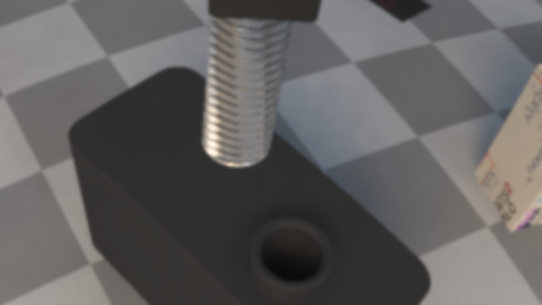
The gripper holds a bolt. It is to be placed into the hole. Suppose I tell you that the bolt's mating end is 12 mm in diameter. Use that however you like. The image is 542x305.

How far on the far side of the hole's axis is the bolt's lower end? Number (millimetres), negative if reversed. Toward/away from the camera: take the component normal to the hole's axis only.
6.8
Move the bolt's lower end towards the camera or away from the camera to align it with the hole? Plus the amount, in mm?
6.8 mm towards
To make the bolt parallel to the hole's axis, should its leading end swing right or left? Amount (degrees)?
0 degrees
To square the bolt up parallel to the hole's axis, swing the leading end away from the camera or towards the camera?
Away
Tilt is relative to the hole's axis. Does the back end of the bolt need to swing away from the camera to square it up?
No
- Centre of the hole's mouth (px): [292, 251]
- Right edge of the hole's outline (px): [323, 258]
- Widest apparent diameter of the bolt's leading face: 66 px
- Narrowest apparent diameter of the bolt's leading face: 47 px
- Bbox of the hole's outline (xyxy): [261, 225, 323, 279]
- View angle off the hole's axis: 33 degrees
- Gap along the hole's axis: 20.4 mm
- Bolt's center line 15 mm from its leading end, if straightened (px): [242, 83]
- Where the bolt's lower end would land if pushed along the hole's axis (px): [228, 209]
